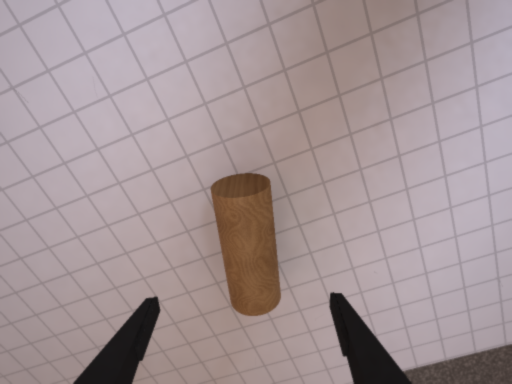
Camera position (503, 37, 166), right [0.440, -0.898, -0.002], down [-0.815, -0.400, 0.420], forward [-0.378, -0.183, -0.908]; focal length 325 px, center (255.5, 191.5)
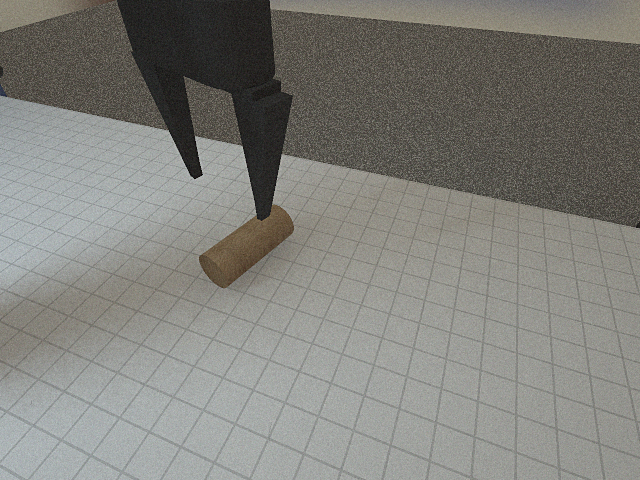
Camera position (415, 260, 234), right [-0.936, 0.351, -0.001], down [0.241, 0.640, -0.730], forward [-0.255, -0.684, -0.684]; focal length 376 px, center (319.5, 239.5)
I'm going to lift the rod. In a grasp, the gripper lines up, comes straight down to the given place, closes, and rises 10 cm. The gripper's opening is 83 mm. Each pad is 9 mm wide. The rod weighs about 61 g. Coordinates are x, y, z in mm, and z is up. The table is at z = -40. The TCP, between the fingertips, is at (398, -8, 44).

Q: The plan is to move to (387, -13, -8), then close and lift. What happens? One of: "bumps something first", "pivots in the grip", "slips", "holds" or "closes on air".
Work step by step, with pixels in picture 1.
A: Open fingertips: (184, 258) and (311, 254)
Their height above the table: 32 mm
Way in: clear.
The fingers overlap it by 6 mm from their tips.
They meet a corner or a slope.
That's too steep for friction to hold.
Answer: slips

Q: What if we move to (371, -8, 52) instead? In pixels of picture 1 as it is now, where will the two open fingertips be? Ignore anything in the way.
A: (137, 350) and (303, 347)
